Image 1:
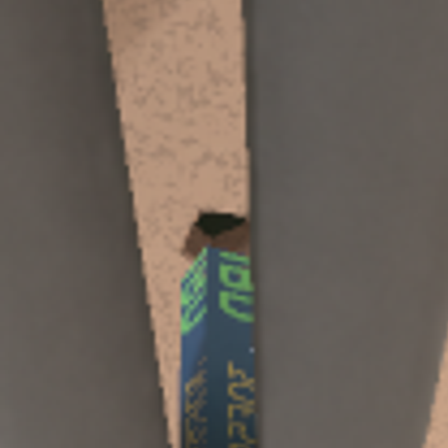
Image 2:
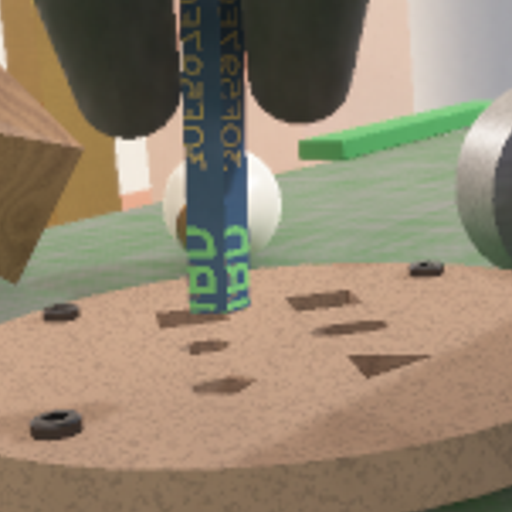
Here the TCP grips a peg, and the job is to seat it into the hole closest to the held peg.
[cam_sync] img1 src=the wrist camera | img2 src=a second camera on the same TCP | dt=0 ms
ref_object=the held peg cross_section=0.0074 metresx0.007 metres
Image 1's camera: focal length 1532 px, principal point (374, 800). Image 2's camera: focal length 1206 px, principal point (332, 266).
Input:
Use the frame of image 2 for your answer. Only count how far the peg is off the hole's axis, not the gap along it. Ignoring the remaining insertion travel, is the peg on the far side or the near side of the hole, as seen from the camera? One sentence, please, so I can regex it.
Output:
It is on the near side.

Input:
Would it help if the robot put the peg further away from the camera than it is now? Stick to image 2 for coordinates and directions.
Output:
Yes

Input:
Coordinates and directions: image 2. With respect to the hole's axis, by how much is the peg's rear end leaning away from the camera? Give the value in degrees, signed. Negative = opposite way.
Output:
+2
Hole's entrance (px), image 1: (220, 243)
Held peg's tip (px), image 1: (220, 276)
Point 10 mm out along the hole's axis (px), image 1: (227, 303)
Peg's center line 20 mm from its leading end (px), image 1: (221, 415)
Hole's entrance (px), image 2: (220, 384)
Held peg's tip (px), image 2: (216, 308)
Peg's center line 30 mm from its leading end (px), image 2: (209, 44)
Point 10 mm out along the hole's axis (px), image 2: (213, 303)
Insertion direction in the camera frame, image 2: [0.08, 0.98, 0.20]
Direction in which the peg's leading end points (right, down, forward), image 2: [0.01, 0.99, 0.17]
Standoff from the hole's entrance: 10.0 mm
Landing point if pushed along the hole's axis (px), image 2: (224, 391)
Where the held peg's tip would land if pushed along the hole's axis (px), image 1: (214, 216)
